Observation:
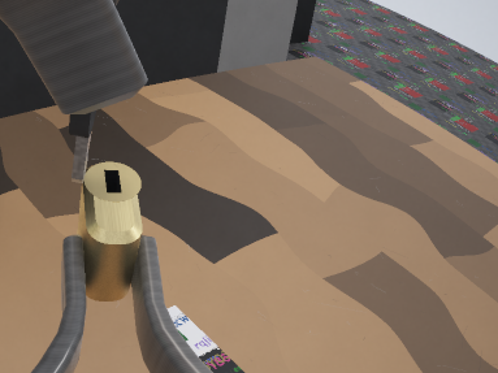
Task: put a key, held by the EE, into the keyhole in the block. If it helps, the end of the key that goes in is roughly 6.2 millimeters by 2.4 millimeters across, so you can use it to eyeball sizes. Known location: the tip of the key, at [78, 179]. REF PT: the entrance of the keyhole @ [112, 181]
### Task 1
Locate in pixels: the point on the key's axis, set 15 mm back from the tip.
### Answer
[85, 124]

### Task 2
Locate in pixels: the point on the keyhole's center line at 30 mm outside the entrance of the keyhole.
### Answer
[128, 61]

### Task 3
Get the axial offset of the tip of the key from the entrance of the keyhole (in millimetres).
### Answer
0.2 mm

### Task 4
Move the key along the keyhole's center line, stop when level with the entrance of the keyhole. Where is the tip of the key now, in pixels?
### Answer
[78, 180]

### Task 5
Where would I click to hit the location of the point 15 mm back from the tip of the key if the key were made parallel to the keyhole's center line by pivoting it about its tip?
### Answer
[82, 123]

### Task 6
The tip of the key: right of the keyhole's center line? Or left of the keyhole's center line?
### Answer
Left

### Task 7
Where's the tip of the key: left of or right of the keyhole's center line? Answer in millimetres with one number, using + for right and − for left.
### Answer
-7.3

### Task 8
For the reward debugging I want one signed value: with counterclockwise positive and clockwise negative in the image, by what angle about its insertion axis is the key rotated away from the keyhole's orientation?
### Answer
-13°

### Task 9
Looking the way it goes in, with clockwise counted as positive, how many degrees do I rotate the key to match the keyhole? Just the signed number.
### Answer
-13

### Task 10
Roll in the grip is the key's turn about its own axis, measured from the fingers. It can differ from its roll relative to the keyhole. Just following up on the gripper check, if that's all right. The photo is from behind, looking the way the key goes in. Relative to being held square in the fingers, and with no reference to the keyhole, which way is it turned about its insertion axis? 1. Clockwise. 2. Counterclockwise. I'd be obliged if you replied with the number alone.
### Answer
1

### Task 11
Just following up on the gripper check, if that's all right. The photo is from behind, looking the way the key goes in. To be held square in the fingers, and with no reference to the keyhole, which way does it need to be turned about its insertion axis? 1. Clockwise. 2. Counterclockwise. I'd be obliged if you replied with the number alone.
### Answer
2
